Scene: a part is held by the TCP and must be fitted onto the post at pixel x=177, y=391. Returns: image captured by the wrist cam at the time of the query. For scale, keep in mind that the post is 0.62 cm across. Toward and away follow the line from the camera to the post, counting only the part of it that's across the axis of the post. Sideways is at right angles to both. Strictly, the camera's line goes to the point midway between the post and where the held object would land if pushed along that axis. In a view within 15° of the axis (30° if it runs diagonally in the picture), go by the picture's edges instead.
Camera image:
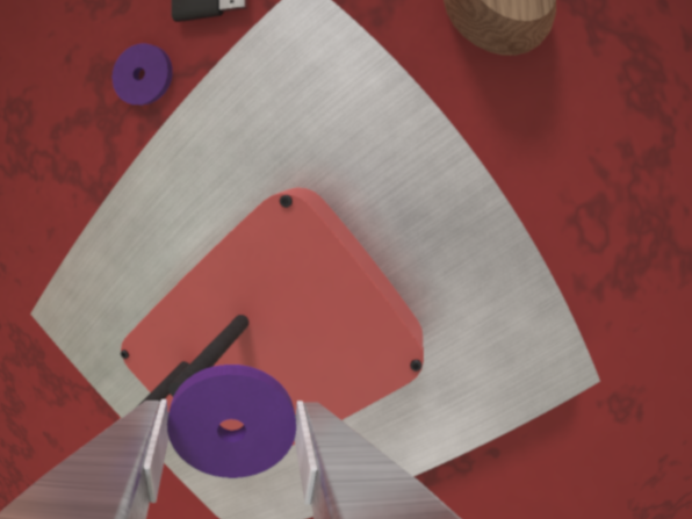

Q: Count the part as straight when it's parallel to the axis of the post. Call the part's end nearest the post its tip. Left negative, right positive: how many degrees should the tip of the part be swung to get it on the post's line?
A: 17°
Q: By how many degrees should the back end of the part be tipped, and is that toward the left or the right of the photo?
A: 17°, toward the left.
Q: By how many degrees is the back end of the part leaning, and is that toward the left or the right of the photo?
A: 17°, toward the right.
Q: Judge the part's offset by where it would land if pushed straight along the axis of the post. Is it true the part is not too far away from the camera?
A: Yes
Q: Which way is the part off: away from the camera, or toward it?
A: toward
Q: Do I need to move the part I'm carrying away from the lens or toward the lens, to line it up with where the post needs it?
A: I need to move it away from the lens.
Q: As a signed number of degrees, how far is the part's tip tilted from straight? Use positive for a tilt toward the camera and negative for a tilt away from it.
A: -13°
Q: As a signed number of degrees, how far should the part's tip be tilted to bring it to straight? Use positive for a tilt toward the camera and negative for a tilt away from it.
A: +13°
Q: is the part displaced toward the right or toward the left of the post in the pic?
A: toward the right
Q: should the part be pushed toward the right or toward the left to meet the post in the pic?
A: toward the left
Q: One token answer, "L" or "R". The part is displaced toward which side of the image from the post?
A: R
